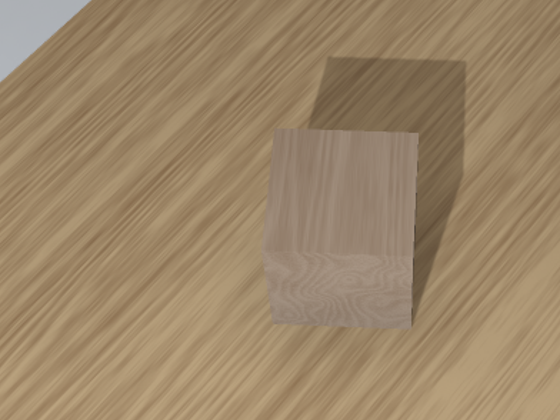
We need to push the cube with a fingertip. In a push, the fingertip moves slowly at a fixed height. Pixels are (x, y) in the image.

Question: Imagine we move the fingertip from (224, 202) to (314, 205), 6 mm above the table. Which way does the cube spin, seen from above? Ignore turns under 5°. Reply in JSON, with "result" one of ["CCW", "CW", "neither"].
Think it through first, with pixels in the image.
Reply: In the image, it goes mostly right.
The center of mass is at (344, 230). Projected to the push's height, it's at (345, 260).
The push's line passes above the center of mass.
Pushing right, above the center of mass, turns it clockwise.
Answer: {"result": "CW"}
